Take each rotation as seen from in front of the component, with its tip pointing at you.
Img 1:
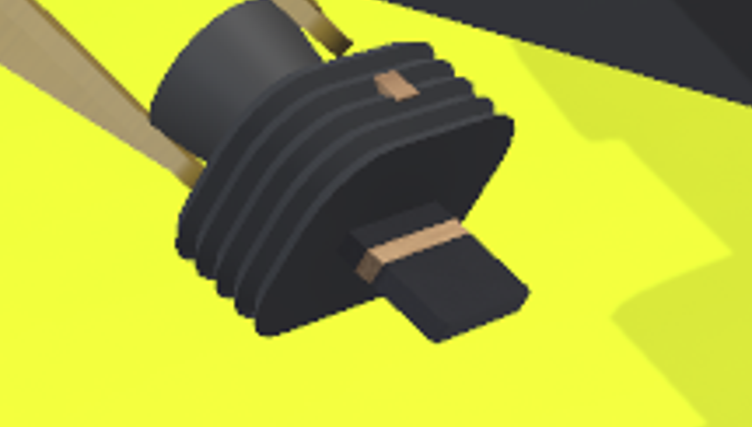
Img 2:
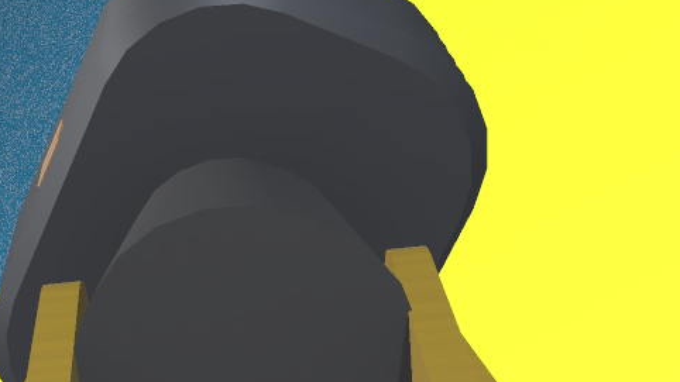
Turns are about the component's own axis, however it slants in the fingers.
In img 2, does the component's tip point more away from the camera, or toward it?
Away

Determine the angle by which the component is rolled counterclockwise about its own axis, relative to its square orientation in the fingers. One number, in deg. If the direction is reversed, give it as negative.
28

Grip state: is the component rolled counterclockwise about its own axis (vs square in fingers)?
Yes
